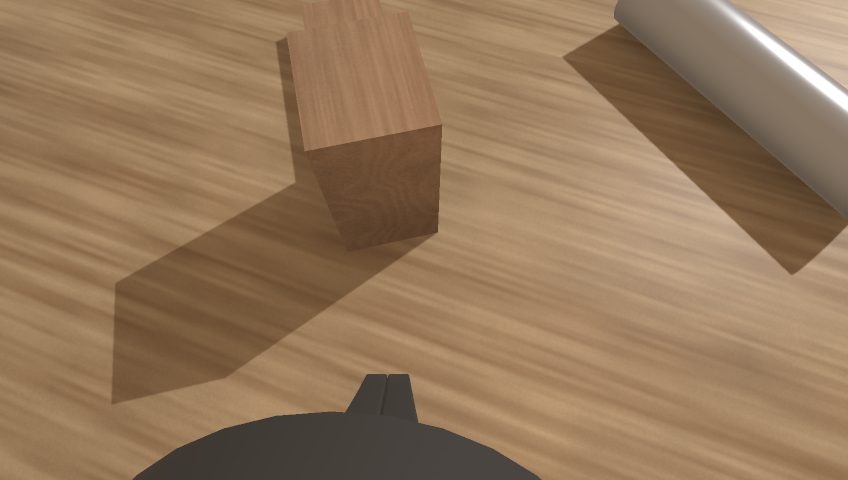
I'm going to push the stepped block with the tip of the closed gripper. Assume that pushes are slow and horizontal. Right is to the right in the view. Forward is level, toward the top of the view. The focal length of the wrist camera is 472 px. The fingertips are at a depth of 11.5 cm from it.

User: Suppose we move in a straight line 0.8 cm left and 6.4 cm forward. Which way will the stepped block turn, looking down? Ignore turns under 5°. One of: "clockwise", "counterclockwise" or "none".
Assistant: none
